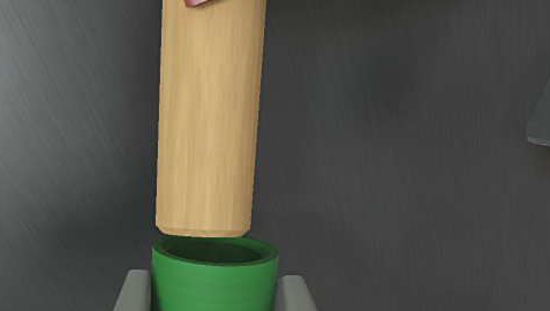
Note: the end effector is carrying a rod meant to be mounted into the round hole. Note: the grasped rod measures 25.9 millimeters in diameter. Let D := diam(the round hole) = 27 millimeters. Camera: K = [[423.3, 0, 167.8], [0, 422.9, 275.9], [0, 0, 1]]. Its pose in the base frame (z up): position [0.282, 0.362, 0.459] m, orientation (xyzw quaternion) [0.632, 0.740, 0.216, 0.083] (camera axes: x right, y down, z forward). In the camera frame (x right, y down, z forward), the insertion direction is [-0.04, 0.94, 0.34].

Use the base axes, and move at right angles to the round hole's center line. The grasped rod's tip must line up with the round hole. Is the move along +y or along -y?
+y
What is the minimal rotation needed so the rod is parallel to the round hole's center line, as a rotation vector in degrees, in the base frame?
[-1, 9, 2]
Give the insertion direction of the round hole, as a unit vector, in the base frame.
[0.99, 0.14, 0.10]
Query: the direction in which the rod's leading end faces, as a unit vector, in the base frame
[0.96, 0.11, 0.25]
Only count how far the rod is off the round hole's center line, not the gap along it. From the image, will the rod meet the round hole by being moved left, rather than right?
No
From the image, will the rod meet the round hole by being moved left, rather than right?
No
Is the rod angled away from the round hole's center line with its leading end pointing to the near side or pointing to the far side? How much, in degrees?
near side, 9 degrees
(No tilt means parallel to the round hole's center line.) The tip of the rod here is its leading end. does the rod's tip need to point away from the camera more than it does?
yes
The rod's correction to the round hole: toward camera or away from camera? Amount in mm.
Away from camera, 3 mm.
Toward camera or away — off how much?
3 mm toward the camera.
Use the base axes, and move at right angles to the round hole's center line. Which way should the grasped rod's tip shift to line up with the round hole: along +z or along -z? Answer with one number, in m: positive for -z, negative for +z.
0.002
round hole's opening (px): (215, 246)
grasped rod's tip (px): (202, 233)
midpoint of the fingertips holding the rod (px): (181, 2)
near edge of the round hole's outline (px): (214, 260)
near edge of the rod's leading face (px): (201, 236)
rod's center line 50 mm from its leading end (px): (212, 38)
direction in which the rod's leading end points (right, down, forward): [-0.04, 0.98, 0.18]
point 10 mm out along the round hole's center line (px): (217, 212)
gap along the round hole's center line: 0.004 m
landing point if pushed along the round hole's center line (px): (201, 248)
